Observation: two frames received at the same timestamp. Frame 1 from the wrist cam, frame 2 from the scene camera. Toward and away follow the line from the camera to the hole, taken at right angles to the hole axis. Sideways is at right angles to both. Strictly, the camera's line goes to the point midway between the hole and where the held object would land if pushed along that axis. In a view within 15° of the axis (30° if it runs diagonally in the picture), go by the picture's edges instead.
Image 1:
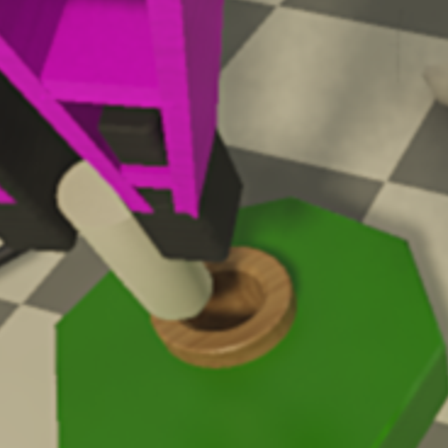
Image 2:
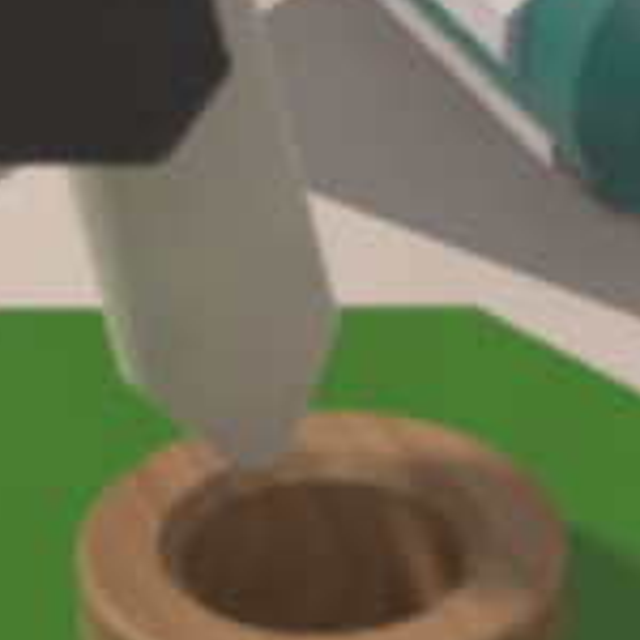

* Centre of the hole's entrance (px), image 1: [220, 296]
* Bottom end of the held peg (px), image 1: [190, 307]
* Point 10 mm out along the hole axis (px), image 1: [201, 257]
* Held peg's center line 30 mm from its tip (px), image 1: [115, 205]
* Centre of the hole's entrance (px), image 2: [321, 540]
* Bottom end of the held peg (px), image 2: [259, 449]
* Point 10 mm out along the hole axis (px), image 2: [317, 372]
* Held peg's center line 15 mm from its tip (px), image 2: [190, 199]
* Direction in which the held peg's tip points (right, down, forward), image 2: [0.23, 0.85, 0.48]
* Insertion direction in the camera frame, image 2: [0.03, 0.86, 0.51]
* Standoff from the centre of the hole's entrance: 2.3 mm
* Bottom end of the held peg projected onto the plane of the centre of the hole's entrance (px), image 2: [260, 488]
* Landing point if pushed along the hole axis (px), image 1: [195, 316]
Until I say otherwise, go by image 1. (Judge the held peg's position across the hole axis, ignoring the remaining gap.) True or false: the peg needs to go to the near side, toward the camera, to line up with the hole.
False
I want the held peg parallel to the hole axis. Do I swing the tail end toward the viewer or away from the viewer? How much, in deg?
Away, 11 degrees
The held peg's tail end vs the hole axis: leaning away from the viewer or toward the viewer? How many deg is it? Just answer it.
Toward, 11 degrees
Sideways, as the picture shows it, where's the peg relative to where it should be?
Too far left
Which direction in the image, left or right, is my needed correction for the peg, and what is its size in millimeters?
Right, 5.4 mm
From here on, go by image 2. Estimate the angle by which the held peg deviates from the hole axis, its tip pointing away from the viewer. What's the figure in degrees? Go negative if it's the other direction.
-1
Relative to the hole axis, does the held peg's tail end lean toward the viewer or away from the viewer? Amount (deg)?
Away, 1 degree
